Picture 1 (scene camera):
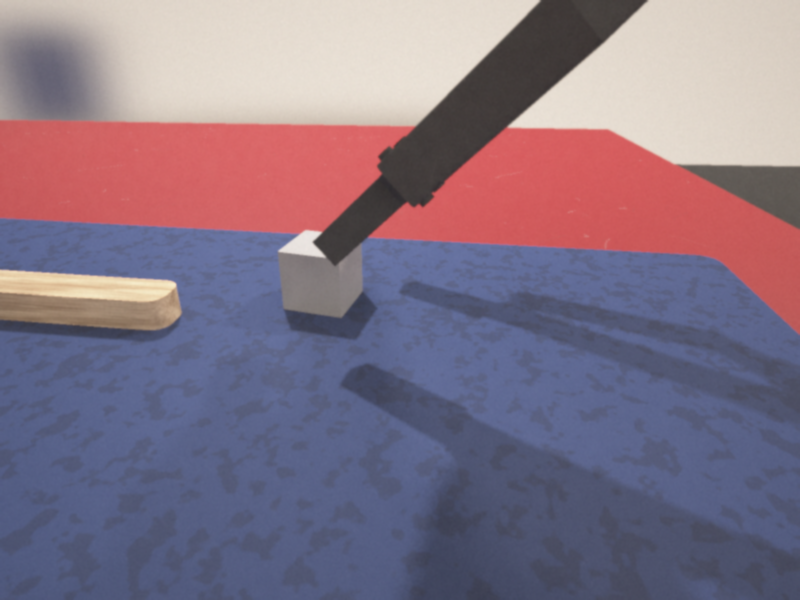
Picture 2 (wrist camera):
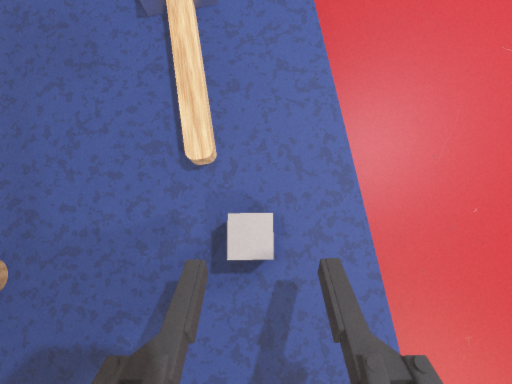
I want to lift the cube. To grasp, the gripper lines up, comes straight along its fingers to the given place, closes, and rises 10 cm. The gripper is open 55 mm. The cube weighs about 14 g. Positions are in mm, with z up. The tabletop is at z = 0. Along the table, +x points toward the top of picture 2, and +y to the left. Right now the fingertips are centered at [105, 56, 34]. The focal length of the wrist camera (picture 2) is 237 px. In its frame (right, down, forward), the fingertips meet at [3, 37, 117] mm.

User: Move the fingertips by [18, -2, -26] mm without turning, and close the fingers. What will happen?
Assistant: It's held firmly, and lifts cleanly.

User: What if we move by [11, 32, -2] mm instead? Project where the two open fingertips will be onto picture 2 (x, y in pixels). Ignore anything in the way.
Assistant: [146, 243] and [253, 242]

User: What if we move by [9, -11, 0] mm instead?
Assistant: [229, 248] and [340, 247]
